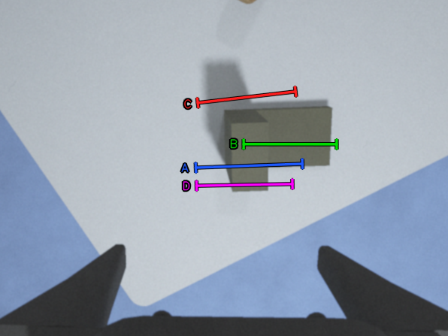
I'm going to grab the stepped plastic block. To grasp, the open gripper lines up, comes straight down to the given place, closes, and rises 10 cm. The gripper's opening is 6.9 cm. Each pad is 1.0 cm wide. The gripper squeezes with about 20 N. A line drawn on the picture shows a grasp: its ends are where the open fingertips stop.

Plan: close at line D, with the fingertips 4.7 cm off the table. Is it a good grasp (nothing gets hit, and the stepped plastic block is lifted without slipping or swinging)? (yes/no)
yes
